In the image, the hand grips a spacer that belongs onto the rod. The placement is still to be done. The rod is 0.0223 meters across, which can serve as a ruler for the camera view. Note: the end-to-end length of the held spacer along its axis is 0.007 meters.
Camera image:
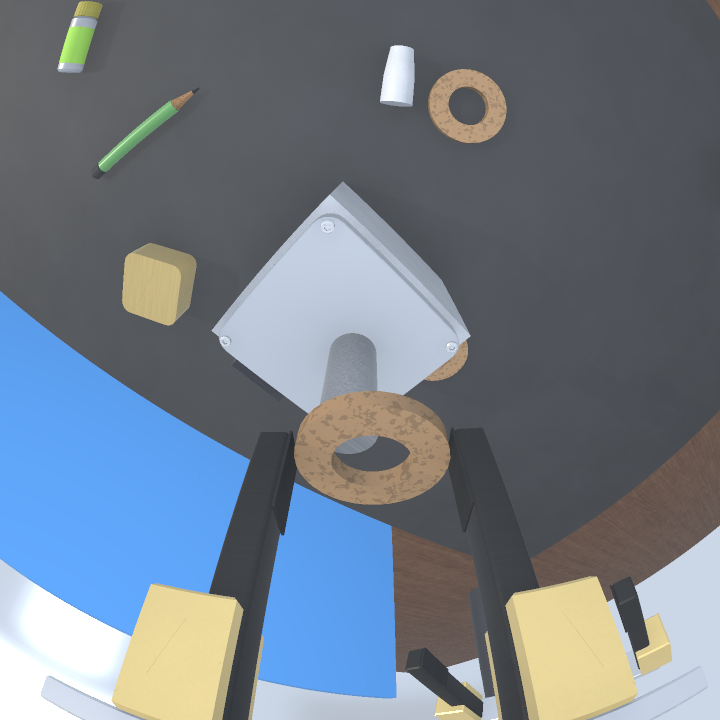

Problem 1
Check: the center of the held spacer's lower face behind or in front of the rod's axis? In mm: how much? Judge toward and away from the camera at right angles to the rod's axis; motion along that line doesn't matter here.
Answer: In front, 1.5 mm
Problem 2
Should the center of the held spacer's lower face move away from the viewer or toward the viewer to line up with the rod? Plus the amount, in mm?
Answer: Away, 1.5 mm
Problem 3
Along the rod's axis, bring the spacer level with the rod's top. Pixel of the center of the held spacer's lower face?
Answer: [372, 429]
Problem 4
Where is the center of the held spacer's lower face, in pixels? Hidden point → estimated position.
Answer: [372, 447]
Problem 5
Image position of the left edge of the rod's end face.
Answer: [315, 430]
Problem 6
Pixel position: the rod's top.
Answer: [347, 432]
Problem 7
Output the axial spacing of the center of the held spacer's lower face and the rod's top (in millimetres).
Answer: 8.9 mm
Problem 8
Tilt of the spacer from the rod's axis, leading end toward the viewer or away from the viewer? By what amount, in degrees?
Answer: Toward, 3.9°
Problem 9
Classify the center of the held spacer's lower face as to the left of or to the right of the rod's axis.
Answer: Right
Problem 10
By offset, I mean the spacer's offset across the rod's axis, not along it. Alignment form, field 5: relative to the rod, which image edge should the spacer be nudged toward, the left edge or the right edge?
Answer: Left edge
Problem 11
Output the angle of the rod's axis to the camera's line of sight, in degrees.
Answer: 42.7°
